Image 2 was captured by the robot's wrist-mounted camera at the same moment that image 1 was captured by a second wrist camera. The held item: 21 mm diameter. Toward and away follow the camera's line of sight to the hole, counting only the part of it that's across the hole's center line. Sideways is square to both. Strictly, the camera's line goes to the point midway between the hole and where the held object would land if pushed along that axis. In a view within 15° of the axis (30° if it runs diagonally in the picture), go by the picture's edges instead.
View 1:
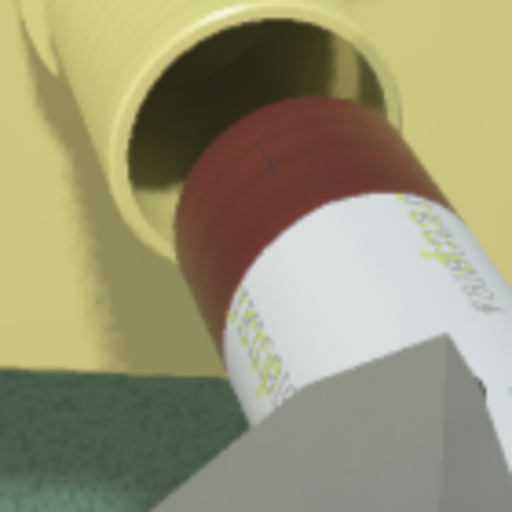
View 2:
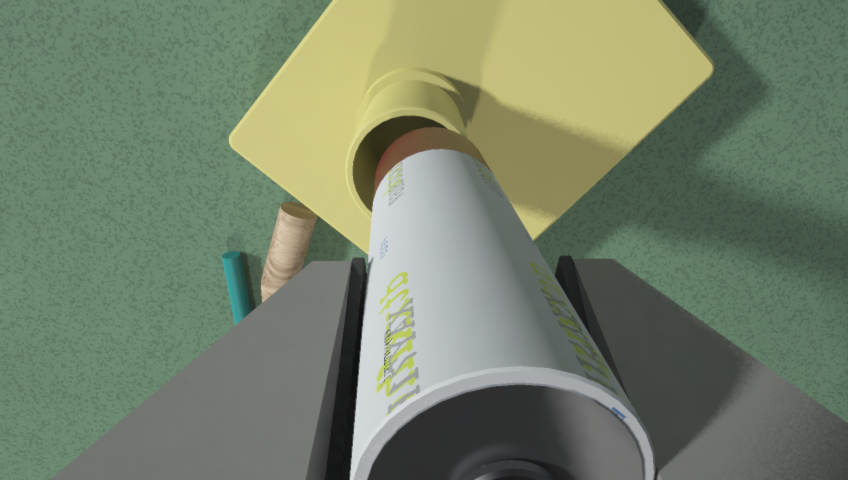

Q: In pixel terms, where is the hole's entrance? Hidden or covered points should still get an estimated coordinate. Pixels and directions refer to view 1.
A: [260, 142]
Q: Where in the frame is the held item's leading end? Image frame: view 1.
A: [296, 209]
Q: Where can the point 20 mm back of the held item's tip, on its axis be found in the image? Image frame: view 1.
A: [376, 347]
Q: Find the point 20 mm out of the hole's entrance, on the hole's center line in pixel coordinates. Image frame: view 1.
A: [326, 262]
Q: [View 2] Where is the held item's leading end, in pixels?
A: [431, 183]
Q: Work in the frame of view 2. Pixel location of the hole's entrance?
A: [410, 173]
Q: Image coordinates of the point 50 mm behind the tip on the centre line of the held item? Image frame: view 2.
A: [466, 333]
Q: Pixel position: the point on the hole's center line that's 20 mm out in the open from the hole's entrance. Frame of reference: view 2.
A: [408, 210]
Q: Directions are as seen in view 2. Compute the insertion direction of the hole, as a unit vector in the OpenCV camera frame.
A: [-0.01, -0.41, 0.91]
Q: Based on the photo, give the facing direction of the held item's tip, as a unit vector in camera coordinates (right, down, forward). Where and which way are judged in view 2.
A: [-0.06, -0.40, 0.92]
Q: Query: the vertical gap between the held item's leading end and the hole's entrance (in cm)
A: 0.5 cm
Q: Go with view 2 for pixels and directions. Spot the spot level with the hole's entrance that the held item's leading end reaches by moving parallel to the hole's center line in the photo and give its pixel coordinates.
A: [431, 174]
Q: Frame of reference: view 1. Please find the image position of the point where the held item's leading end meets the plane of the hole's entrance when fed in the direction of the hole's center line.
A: [279, 178]
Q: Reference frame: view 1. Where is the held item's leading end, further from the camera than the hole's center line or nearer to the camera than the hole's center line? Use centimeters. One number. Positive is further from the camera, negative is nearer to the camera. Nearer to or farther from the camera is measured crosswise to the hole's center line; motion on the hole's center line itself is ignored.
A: 0.4
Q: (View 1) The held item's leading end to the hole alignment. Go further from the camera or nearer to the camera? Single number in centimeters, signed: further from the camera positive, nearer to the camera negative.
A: -0.4
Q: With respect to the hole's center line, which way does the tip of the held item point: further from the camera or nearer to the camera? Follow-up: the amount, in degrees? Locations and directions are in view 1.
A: nearer, 3 deg
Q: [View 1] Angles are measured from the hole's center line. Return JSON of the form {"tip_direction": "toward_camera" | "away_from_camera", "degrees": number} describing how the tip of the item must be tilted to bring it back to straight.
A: {"tip_direction": "away_from_camera", "degrees": 3}
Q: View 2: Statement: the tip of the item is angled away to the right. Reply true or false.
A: false
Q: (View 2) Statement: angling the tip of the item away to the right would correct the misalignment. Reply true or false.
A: true
